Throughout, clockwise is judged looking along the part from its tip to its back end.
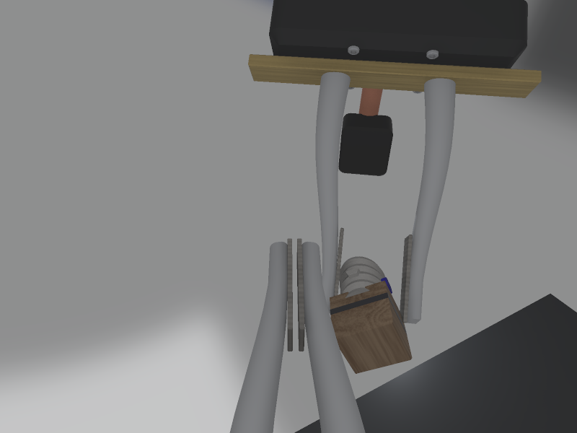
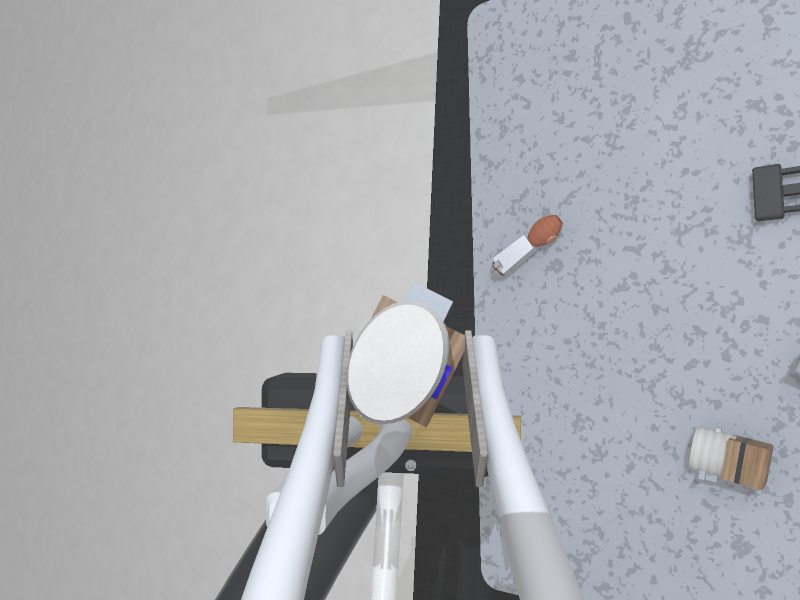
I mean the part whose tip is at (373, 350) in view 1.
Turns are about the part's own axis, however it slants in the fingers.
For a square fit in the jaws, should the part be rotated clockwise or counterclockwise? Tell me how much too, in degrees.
clockwise, 27 degrees
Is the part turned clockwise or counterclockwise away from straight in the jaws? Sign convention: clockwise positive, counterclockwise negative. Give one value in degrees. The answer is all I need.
-27
